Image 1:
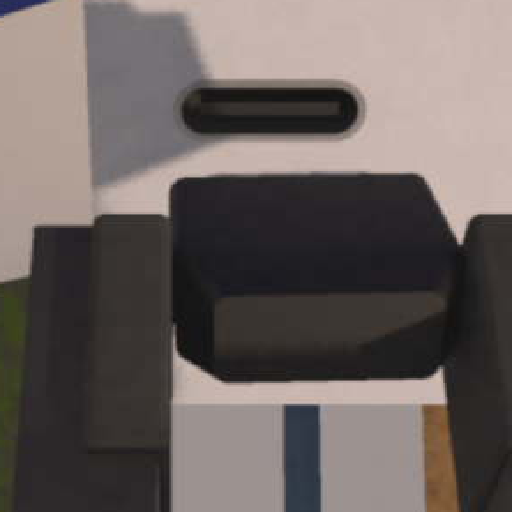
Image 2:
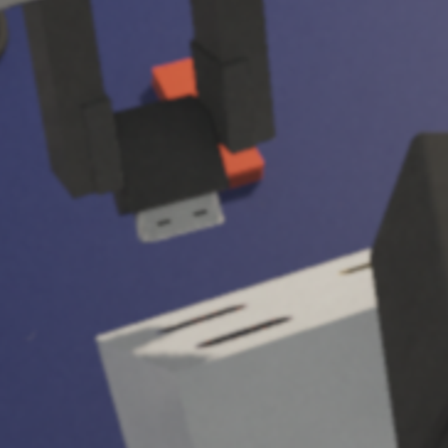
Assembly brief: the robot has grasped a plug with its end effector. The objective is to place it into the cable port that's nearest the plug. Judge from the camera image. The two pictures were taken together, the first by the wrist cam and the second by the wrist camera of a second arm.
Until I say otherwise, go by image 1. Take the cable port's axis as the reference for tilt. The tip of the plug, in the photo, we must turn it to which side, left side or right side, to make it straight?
right
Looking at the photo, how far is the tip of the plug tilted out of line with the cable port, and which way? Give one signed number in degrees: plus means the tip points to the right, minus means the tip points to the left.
-3.2°
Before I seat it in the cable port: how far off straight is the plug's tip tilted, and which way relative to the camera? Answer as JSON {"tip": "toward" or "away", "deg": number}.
{"tip": "away", "deg": 4.9}
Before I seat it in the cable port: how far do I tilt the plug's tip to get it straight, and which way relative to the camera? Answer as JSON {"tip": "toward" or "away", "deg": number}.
{"tip": "toward", "deg": 4.9}
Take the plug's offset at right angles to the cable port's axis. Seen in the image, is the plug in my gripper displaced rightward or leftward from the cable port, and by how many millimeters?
Rightward, 0.9 mm
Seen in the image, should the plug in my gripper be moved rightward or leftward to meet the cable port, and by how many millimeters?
Leftward, 0.9 mm
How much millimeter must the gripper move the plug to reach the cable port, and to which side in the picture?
0.9 mm to the left
